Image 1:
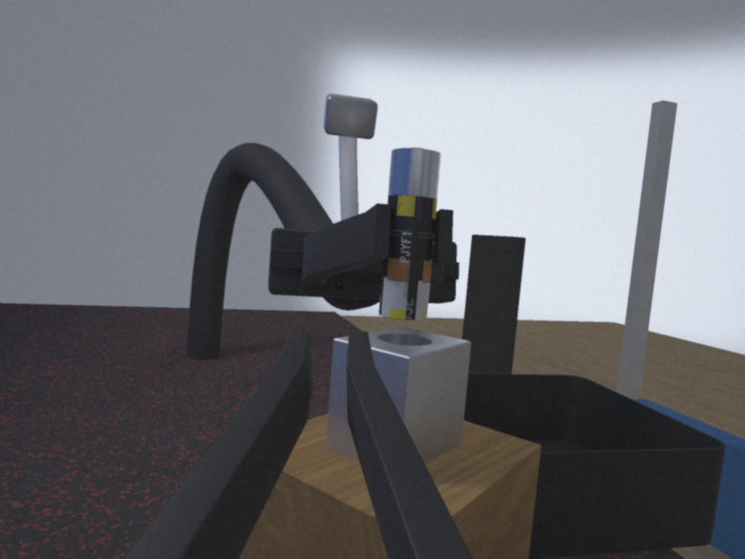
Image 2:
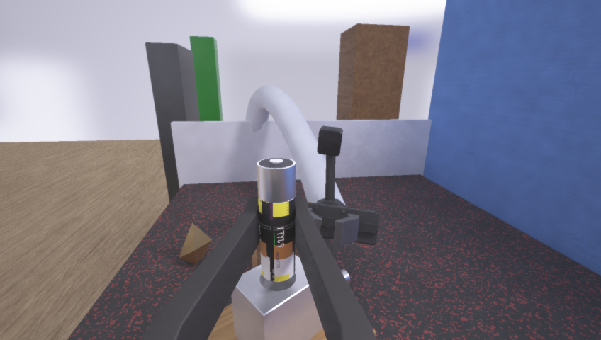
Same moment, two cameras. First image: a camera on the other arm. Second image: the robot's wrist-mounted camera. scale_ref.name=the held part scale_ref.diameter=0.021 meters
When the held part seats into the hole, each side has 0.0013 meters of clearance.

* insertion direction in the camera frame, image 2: [-0.01, 0.95, 0.31]
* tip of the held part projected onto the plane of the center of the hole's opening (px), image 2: (278, 282)
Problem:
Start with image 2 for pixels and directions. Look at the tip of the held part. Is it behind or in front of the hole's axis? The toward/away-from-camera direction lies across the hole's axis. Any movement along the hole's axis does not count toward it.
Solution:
in front
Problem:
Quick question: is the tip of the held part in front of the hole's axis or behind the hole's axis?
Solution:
in front
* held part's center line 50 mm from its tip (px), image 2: (276, 196)
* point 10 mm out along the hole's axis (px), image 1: (406, 316)
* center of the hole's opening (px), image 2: (277, 277)
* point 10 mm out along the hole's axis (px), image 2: (277, 264)
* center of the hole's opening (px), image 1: (404, 339)
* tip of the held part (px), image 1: (402, 316)
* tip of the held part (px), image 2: (278, 270)
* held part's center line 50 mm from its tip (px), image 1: (412, 199)
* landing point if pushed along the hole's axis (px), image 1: (400, 337)
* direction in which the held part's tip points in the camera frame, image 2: [-0.01, 0.95, 0.31]
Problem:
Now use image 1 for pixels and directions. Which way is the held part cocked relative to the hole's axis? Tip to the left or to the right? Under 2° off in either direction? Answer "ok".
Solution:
ok
